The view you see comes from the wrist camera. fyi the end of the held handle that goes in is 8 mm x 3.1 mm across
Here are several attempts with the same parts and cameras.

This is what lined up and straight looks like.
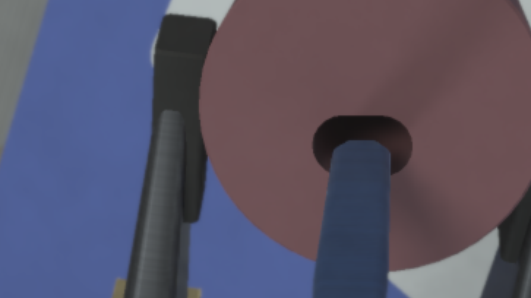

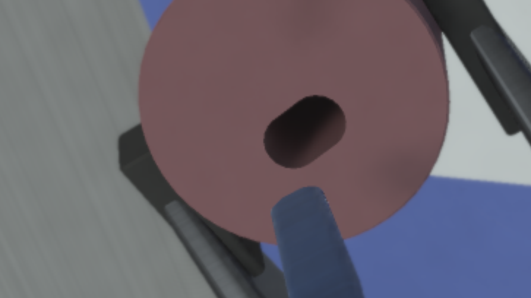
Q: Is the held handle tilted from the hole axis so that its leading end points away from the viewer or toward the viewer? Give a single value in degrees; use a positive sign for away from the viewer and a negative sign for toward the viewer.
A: +10
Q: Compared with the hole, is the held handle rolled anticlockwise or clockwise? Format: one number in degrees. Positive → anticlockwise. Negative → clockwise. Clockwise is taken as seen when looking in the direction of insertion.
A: -13
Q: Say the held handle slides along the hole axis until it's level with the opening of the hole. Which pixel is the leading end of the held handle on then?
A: (305, 151)
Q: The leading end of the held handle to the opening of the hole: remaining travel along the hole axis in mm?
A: 19.0 mm

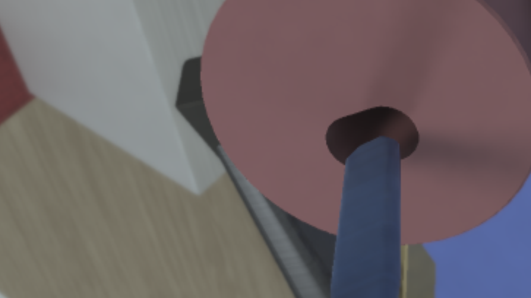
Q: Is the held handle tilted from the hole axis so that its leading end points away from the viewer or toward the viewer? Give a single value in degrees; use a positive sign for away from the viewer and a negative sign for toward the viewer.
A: +19
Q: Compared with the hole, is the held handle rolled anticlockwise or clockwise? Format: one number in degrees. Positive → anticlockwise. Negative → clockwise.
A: +1
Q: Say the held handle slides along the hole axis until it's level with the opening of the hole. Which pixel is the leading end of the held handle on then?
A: (375, 141)
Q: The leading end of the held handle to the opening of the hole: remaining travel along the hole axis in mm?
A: 1.4 mm

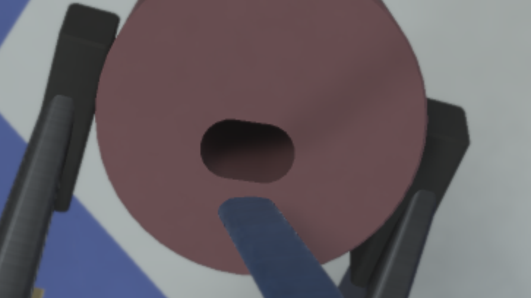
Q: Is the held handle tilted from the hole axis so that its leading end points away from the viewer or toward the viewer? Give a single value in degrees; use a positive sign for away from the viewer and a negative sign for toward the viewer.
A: +5
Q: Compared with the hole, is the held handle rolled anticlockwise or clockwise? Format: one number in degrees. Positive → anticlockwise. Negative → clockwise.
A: +10
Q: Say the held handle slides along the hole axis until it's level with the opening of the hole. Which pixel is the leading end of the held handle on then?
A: (242, 185)
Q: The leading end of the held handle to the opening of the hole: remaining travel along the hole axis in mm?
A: 8.3 mm

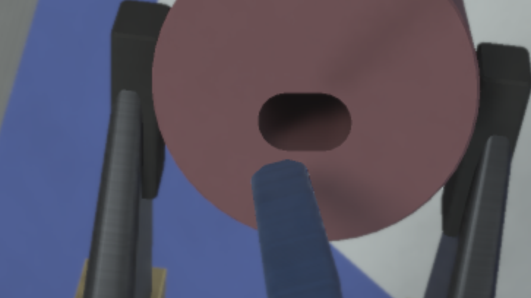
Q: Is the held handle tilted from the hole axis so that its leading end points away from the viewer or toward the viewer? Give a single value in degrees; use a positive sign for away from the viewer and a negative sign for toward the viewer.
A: +5
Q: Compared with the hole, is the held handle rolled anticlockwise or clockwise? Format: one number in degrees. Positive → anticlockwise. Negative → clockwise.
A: +13
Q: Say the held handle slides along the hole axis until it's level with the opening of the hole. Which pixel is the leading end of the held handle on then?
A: (284, 142)
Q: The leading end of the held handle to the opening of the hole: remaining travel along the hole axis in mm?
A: 11.3 mm

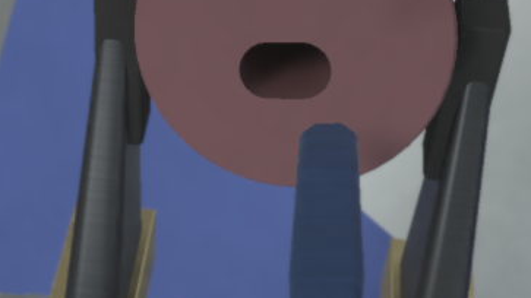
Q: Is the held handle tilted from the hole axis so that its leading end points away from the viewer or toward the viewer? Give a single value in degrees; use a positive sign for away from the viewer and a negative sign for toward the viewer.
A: +1
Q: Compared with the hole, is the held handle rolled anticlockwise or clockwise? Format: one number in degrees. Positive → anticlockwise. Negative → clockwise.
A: 0
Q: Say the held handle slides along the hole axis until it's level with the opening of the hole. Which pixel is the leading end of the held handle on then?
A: (334, 91)
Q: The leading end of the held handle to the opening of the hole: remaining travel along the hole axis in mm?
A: 15.3 mm

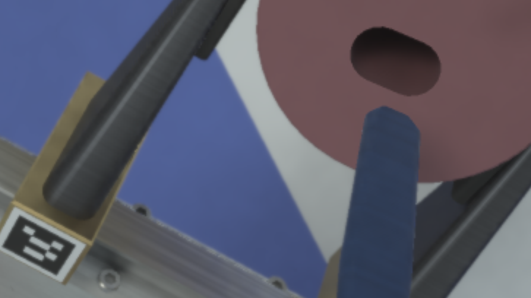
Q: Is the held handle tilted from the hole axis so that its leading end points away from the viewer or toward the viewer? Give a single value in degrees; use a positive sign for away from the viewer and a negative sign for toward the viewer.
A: 0
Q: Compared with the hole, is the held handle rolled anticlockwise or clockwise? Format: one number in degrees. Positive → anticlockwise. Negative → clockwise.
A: 0
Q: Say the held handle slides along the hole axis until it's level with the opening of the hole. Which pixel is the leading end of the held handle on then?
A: (398, 72)
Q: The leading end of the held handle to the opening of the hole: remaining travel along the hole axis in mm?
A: 16.7 mm

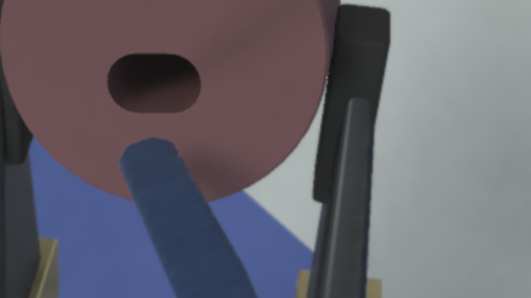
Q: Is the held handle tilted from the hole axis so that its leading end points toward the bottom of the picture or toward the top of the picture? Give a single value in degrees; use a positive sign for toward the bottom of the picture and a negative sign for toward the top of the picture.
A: 0
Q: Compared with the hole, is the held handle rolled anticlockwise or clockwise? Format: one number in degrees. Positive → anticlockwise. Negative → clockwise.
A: +14
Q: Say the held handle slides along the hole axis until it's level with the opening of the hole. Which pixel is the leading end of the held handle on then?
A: (157, 122)
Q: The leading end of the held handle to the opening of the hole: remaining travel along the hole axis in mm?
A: 10.7 mm
